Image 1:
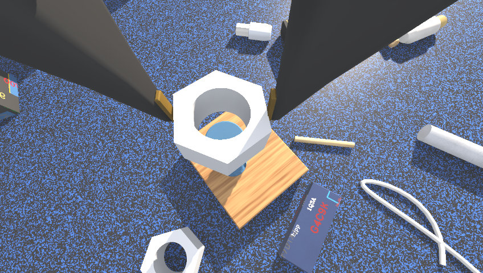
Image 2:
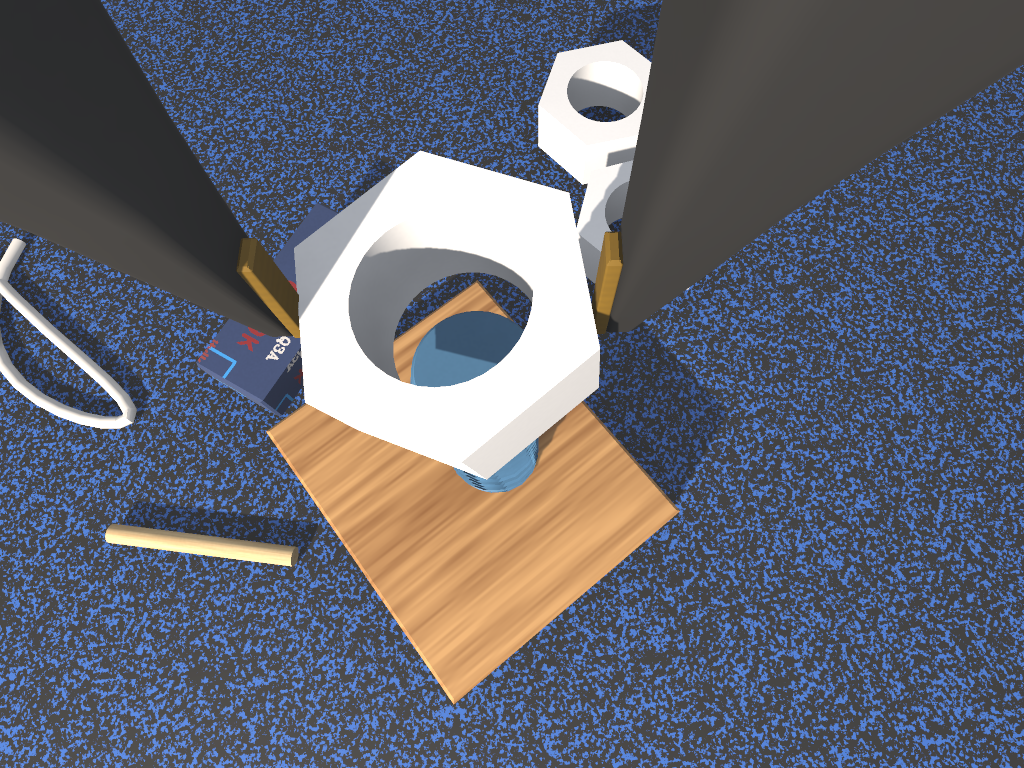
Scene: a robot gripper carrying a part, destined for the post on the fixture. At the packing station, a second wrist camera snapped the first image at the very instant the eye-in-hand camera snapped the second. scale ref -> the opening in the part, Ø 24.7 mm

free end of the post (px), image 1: (224, 139)
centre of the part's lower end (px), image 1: (222, 132)
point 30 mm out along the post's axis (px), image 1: (216, 117)
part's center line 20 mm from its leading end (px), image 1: (221, 112)
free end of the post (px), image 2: (474, 368)
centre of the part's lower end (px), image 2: (467, 343)
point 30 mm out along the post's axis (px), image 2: (455, 290)
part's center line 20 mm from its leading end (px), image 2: (440, 297)
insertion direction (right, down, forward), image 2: [0.03, 0.32, 0.95]
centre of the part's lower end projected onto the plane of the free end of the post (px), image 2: (473, 368)
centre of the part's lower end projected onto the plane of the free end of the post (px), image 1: (225, 139)
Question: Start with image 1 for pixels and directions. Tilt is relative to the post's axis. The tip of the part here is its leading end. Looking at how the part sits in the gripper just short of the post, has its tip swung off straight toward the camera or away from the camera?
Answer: Its tip has swung 3° toward the camera.
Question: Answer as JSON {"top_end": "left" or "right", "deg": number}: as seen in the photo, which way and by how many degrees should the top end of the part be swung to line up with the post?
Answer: {"top_end": "left", "deg": 6}
